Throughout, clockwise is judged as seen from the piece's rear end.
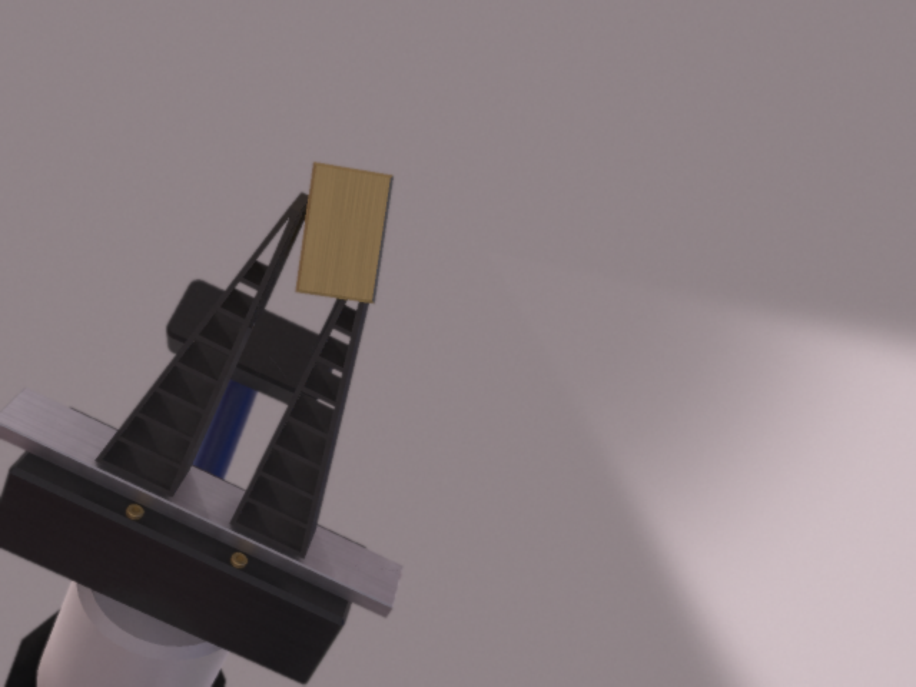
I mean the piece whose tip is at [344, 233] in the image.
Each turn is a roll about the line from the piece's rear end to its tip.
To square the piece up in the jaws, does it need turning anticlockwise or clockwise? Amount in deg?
18 deg anticlockwise
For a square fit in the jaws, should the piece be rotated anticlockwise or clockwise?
Anticlockwise
